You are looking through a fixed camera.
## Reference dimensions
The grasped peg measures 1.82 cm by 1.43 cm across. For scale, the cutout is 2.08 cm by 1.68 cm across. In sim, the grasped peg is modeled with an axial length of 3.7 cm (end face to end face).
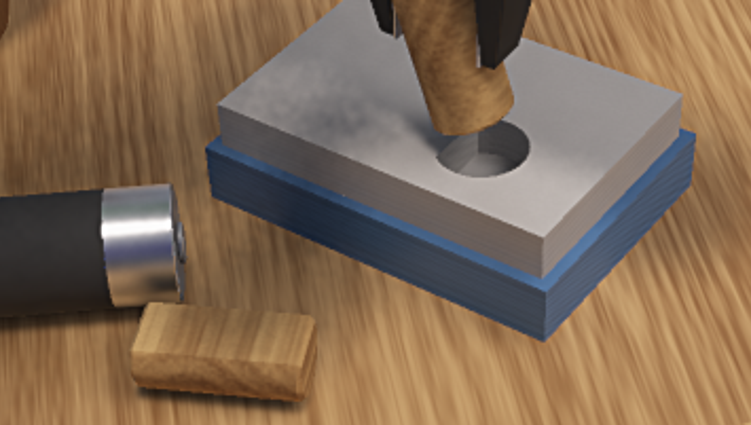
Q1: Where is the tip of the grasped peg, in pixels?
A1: (474, 115)

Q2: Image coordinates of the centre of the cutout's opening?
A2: (481, 147)

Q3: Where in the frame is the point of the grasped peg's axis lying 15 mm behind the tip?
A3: (454, 52)

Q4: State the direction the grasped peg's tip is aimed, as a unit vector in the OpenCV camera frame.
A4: [0.33, 0.76, 0.57]

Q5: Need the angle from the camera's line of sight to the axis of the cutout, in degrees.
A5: 52

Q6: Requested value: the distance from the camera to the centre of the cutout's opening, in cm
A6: 40.7 cm

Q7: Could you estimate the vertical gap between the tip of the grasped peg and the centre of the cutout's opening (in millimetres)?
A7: 8.6

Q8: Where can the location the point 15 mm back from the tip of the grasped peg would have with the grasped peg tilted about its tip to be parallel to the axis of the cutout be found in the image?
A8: (474, 55)

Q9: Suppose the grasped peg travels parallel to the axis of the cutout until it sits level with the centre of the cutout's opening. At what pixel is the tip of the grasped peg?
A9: (474, 148)

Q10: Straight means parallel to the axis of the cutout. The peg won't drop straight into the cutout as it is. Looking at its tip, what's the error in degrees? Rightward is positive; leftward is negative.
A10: +16°

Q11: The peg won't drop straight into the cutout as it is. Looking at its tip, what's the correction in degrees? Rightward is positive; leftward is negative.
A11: -16°

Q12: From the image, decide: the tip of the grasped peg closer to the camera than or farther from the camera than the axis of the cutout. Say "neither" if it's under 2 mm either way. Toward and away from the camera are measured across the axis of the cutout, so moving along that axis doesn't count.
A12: neither

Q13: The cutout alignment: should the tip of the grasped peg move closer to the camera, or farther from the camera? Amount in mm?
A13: 0.4 mm farther

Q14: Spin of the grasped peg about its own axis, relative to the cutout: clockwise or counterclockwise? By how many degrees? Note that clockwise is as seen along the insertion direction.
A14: 2 degrees counterclockwise

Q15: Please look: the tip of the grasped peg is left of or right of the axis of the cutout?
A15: left

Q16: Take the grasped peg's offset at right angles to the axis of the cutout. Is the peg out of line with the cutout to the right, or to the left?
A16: left

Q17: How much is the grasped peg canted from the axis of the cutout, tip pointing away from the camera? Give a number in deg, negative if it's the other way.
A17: -10
